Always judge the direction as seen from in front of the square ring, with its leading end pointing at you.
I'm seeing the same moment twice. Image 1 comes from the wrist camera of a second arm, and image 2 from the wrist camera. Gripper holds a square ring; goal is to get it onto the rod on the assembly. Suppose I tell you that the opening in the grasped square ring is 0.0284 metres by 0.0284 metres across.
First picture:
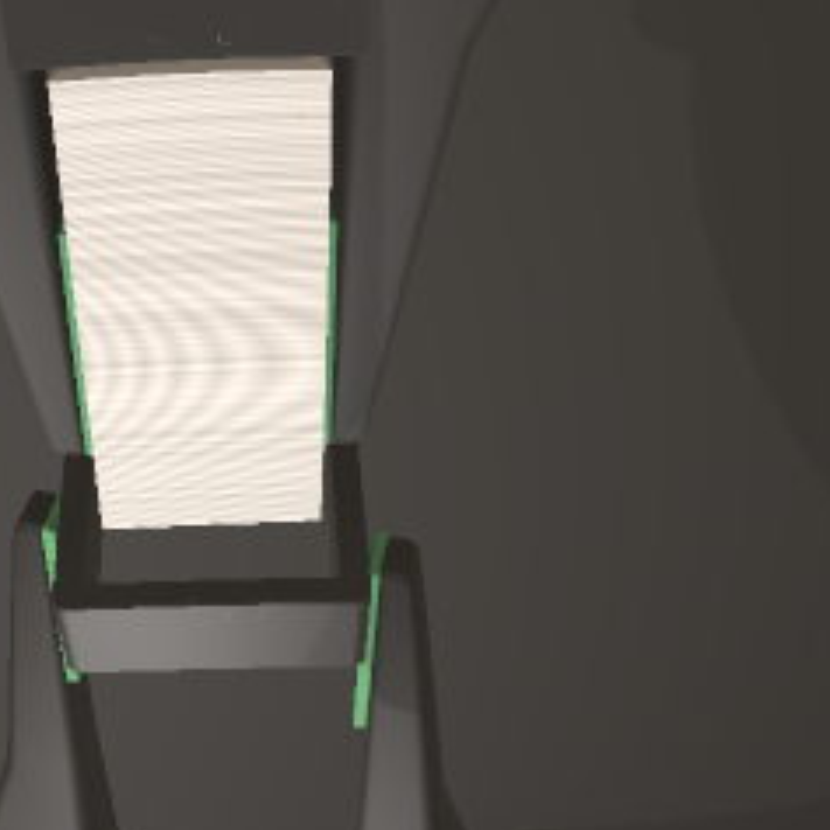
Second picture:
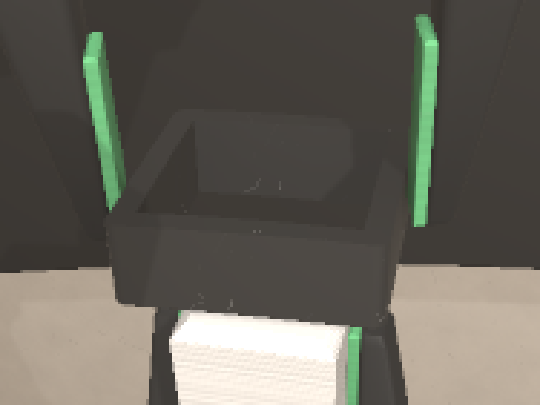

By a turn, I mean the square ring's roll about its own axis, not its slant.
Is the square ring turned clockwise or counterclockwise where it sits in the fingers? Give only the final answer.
counterclockwise
